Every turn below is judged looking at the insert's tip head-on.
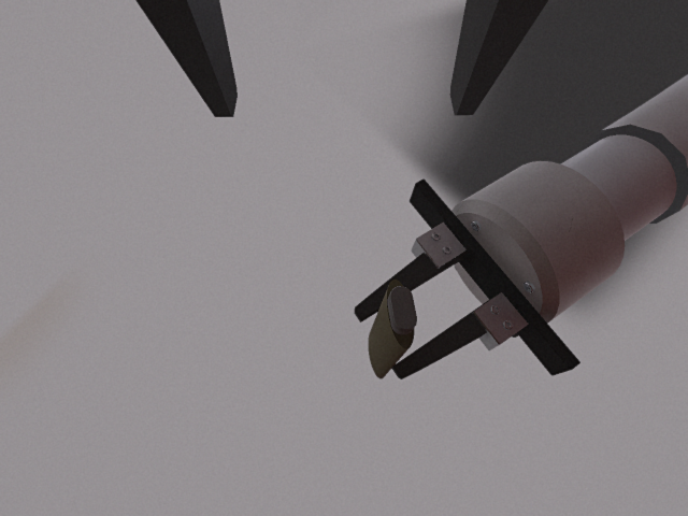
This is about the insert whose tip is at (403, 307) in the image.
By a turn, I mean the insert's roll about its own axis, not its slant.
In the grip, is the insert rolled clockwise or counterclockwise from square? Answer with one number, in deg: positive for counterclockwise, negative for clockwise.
-26
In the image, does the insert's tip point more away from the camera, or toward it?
toward
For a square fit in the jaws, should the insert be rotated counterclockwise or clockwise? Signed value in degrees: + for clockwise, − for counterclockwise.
-26
